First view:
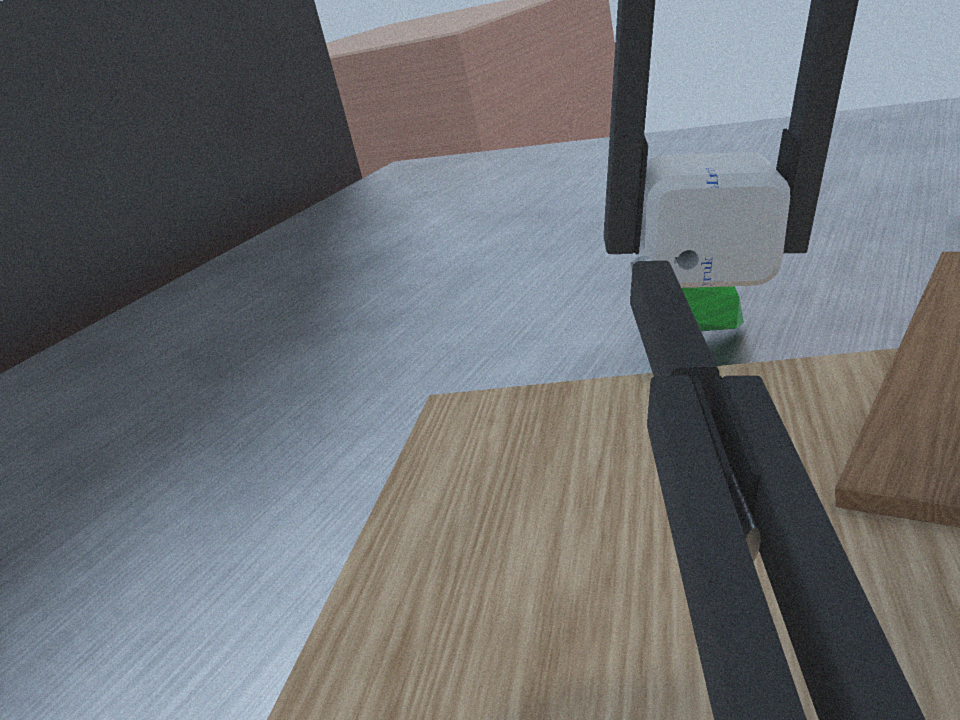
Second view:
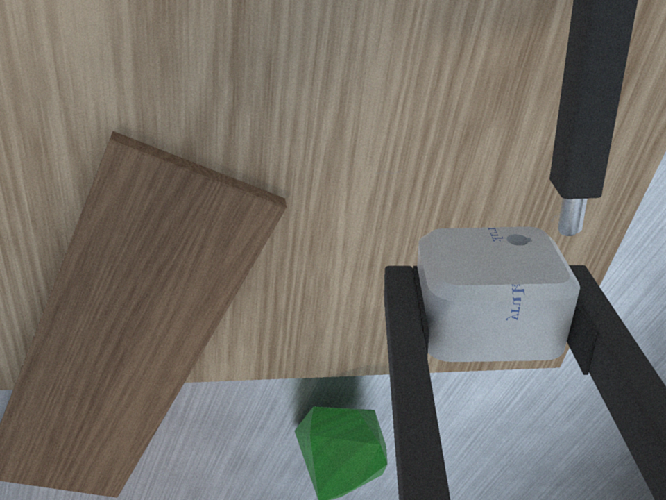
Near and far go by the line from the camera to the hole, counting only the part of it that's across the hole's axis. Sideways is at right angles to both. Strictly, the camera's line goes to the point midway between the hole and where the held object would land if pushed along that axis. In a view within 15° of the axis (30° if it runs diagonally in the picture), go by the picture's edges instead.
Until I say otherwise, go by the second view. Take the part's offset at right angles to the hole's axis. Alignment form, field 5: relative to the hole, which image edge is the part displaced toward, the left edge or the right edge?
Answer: Right edge
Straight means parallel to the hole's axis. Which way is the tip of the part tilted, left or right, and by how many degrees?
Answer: Right, 3 degrees
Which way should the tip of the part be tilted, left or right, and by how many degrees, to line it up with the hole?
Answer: Left, 3 degrees
